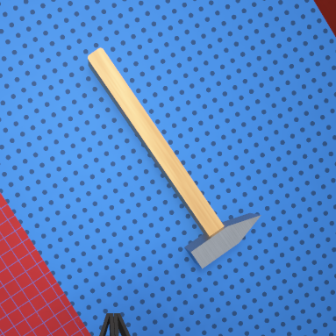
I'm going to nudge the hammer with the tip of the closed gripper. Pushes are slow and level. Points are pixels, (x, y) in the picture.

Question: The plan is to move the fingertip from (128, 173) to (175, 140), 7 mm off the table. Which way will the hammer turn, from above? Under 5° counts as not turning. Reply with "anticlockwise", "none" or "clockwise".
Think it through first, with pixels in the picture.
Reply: In the picture, it goes mostly right.
The center of mass is at (208, 225).
The push's line passes above the center of mass.
Pushing right, above the center of mass, turns it clockwise.
Answer: clockwise
